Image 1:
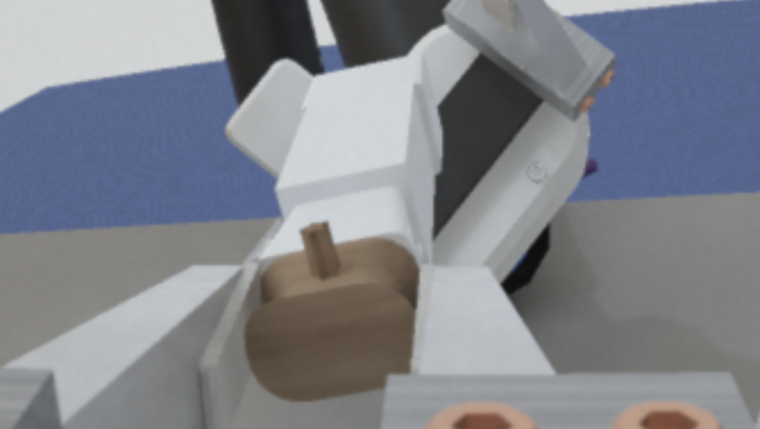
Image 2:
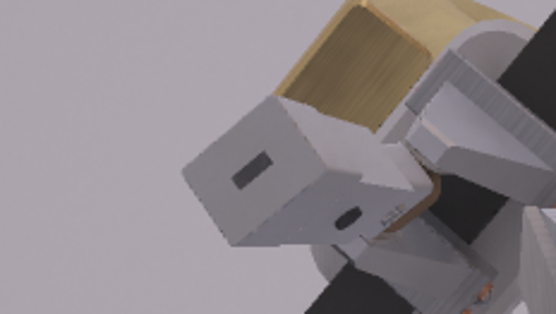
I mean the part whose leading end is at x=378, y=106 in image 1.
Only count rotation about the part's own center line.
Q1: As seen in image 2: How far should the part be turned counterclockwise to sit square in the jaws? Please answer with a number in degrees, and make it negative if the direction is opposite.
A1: 12

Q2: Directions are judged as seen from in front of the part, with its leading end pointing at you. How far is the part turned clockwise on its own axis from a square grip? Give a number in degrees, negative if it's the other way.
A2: 12

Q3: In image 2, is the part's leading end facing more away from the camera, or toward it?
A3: Toward
